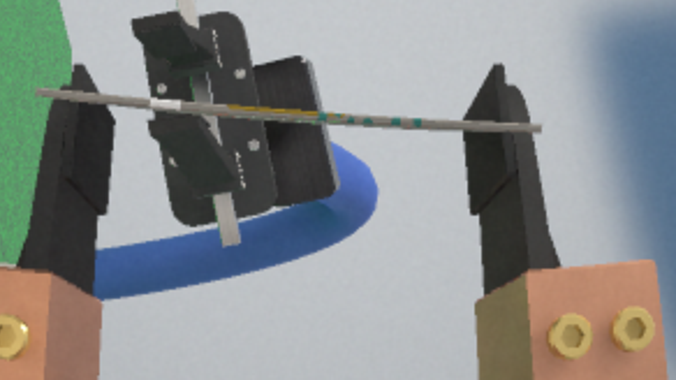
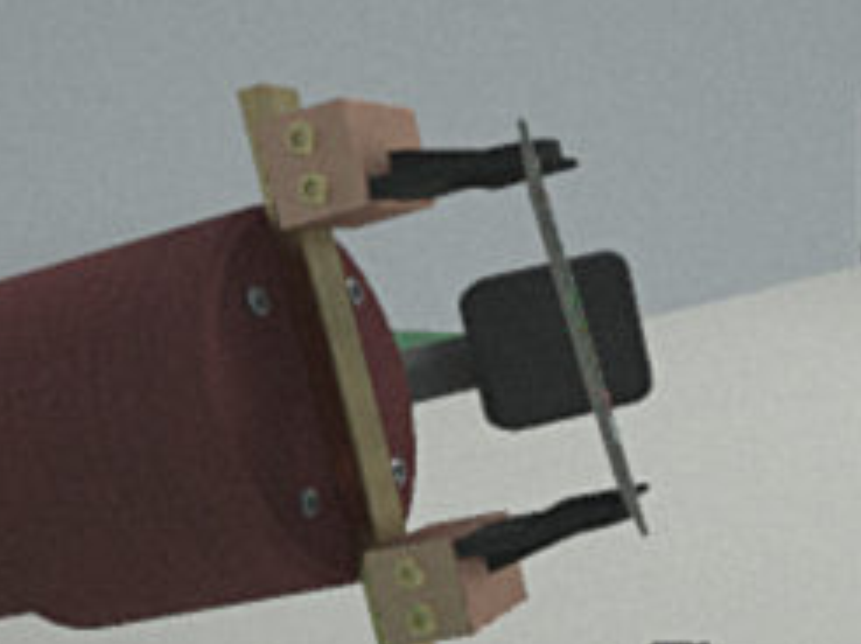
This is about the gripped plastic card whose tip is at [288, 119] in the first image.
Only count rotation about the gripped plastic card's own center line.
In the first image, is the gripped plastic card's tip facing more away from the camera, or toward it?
away
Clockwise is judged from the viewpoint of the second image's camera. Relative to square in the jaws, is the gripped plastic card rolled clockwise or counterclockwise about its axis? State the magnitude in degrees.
counterclockwise, 4 deg
